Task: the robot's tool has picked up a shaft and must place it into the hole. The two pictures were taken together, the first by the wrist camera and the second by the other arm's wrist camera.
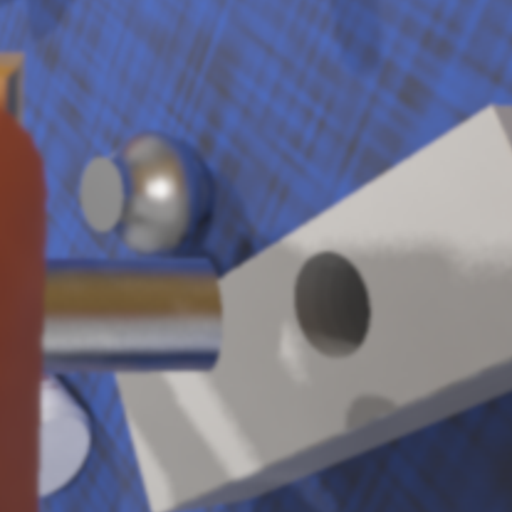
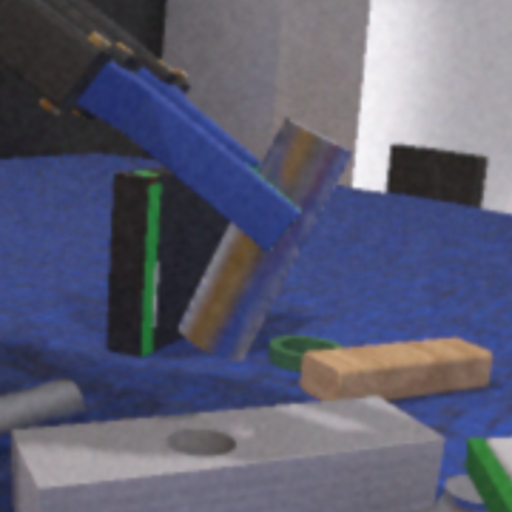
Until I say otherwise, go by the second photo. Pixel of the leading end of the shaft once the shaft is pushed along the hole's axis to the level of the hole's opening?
(205, 442)
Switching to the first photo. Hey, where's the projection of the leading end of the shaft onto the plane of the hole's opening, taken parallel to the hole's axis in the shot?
(326, 303)
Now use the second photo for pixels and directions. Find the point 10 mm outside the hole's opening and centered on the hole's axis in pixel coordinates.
(203, 402)
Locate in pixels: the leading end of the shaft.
(211, 341)
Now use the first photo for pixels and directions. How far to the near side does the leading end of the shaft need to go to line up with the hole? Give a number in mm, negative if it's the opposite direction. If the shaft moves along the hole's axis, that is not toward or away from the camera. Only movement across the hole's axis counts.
1
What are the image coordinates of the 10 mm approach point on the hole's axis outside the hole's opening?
(284, 308)
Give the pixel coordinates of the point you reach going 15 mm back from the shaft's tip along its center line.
(107, 314)
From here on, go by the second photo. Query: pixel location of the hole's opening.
(201, 442)
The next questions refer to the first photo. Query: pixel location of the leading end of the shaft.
(205, 314)
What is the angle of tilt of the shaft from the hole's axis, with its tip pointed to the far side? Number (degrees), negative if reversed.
-22.0
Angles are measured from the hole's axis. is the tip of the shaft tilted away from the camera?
no
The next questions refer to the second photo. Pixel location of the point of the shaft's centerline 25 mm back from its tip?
(261, 245)
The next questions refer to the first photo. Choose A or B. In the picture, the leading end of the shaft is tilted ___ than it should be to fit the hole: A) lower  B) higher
A
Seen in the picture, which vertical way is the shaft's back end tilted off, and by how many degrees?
Up, 4.3°
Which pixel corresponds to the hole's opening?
(330, 304)
